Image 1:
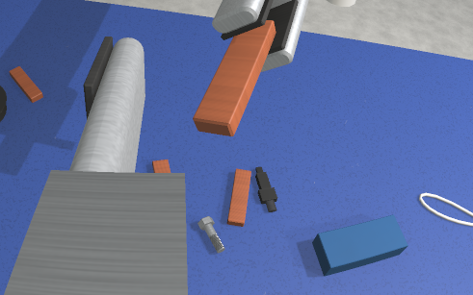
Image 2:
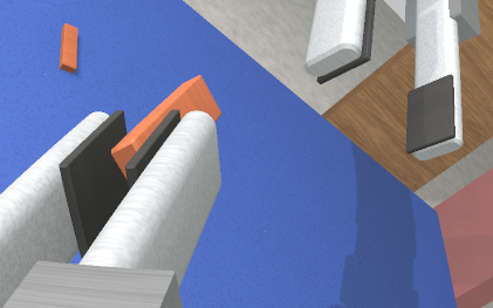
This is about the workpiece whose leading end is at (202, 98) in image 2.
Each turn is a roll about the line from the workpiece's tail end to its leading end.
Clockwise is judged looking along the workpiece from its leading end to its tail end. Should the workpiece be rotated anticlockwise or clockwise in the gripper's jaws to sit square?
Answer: anticlockwise
